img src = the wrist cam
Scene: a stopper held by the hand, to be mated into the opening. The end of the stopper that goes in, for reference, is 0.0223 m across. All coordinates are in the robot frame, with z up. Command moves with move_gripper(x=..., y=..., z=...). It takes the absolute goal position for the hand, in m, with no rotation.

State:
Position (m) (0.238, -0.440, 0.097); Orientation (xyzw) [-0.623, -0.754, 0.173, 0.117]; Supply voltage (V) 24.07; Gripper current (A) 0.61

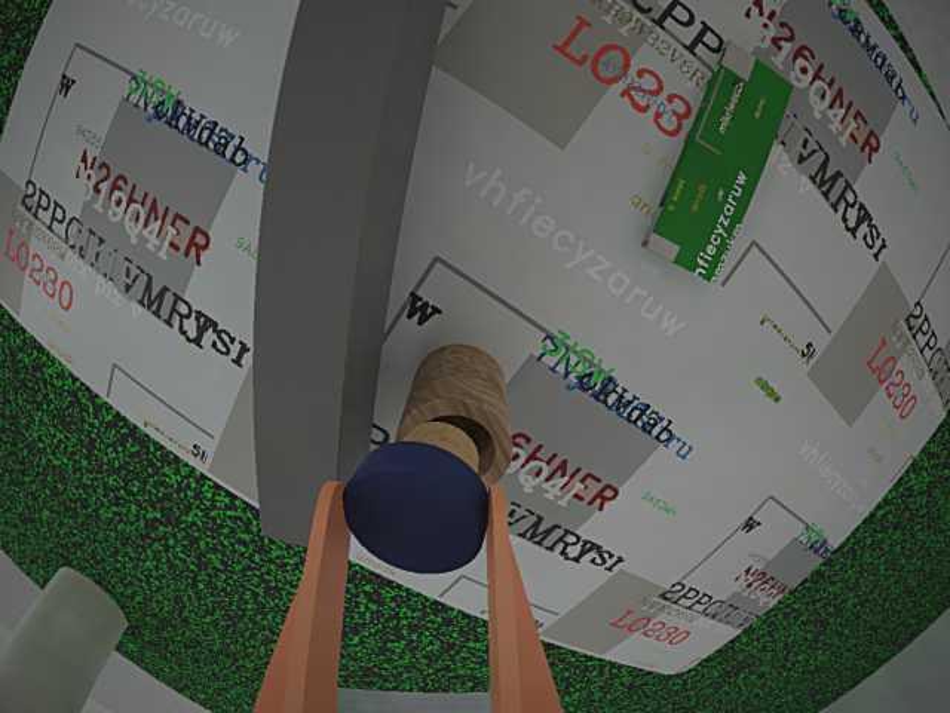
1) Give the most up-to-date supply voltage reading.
24.07 V

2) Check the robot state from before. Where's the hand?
(0.238, -0.440, 0.097)

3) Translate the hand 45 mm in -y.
move_gripper(x=0.238, y=-0.485, z=0.097)
